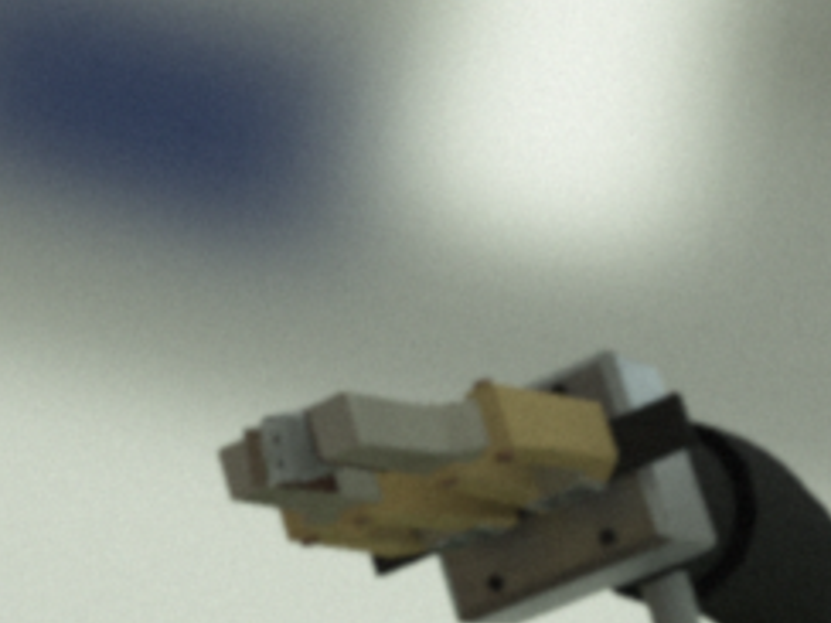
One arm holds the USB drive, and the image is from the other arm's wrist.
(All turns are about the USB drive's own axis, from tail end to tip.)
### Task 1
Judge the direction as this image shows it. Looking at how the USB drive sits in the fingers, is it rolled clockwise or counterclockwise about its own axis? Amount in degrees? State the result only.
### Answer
clockwise, 17°
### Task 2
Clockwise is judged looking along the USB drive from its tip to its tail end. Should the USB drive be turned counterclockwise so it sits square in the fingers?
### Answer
yes
